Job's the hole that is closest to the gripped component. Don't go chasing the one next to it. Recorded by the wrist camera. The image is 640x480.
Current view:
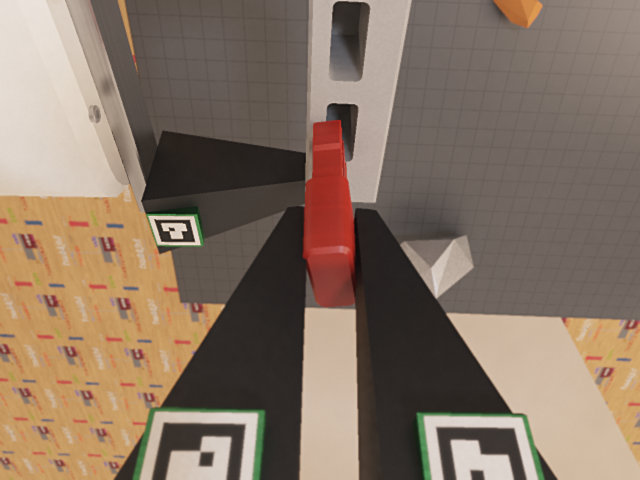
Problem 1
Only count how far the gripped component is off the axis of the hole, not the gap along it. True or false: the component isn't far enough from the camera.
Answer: False
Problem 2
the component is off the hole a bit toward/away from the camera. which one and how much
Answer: away, 3.9 mm
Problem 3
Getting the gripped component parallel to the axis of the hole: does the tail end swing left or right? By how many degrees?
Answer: 0 degrees
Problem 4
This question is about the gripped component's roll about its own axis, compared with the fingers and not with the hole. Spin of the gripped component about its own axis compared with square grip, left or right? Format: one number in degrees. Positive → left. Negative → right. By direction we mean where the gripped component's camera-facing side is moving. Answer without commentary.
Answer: 10
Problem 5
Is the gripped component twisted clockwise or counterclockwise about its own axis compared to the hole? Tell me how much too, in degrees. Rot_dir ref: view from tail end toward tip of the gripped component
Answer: Counterclockwise, 10 degrees
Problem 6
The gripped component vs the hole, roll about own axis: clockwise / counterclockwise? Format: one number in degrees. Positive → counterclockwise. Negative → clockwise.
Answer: 10
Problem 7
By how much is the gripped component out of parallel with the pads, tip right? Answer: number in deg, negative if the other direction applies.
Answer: 0
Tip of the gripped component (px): (330, 145)
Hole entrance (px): (340, 134)
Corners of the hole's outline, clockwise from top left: (327, 102), (359, 104), (352, 161), (323, 160)
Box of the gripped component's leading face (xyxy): [313, 119, 346, 169]
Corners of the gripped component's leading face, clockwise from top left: (313, 122), (340, 119), (346, 166), (321, 169)
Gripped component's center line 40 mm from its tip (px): (332, 252)
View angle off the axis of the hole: 38 degrees
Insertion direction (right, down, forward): [0.00, -0.76, 0.64]
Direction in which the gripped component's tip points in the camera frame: [-0.01, -0.77, 0.64]
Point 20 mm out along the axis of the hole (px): (341, 181)
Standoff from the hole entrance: 0.2 mm
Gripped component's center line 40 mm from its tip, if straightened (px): (331, 251)
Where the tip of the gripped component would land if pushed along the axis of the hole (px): (330, 144)
